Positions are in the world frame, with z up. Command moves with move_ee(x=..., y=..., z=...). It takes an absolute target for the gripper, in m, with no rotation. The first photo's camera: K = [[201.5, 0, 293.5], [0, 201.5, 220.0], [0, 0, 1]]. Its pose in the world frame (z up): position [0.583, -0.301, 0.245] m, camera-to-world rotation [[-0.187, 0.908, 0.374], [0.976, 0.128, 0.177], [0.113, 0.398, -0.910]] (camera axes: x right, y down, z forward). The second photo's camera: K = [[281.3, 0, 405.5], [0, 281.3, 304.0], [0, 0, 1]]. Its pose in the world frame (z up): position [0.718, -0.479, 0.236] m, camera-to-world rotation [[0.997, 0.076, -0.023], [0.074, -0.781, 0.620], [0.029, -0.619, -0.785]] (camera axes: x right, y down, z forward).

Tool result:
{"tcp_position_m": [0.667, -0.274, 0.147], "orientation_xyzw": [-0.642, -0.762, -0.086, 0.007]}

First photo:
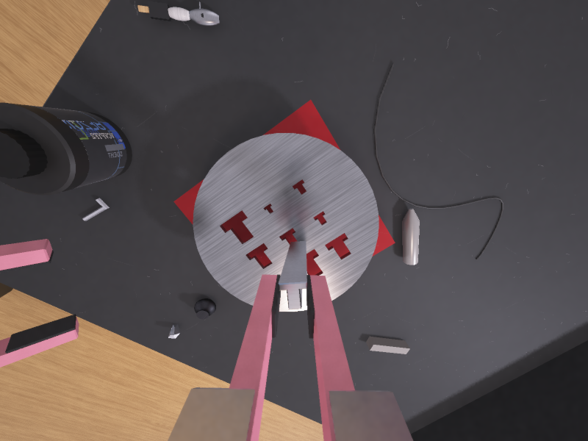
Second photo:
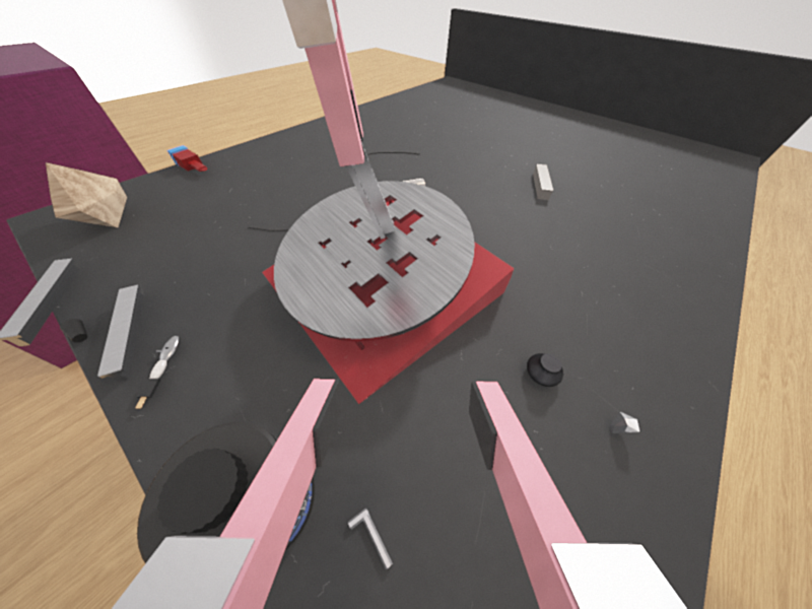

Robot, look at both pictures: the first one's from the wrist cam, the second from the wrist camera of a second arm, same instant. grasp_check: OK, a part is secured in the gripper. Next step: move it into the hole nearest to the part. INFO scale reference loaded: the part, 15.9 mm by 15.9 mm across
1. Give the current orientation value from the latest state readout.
[-0.642, -0.762, -0.086, 0.007]
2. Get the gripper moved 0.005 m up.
move_ee(x=0.667, y=-0.274, z=0.152)
